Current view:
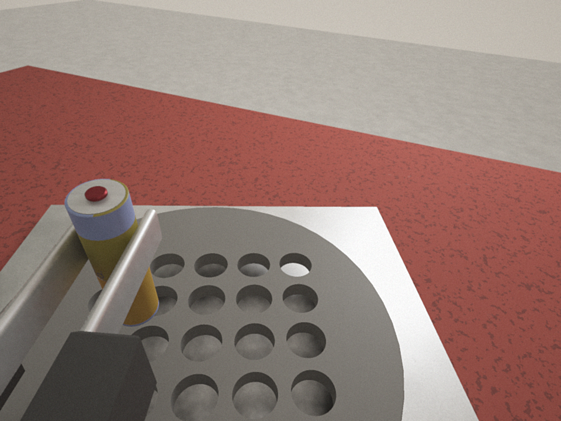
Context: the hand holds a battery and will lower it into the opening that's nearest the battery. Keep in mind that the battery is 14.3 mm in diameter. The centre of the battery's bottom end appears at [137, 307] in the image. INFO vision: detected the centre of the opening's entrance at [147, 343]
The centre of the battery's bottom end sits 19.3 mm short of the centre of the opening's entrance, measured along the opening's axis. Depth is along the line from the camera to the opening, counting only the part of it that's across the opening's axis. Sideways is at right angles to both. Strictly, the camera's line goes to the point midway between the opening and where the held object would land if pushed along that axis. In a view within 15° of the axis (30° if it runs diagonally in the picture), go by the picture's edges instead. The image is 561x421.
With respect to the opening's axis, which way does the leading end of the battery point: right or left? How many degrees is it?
Right, 2°
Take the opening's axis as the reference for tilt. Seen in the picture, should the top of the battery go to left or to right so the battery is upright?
right
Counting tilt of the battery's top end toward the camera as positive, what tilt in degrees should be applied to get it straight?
-5°
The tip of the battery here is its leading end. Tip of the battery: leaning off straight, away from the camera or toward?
Away
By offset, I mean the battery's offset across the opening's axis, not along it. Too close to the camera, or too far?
Too far.
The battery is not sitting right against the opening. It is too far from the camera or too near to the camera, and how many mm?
Too far from the camera, by 1.5 mm.
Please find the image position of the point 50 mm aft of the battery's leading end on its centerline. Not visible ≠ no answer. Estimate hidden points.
[97, 195]
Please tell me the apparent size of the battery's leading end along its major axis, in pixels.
47 px
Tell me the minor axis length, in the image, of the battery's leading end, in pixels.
34 px
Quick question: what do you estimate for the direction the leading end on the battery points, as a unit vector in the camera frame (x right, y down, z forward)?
[-0.08, 0.73, 0.68]
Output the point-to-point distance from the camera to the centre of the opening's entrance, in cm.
14.6 cm
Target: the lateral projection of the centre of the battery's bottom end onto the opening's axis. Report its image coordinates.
[137, 311]
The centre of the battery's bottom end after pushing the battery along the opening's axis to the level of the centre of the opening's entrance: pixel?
[146, 340]
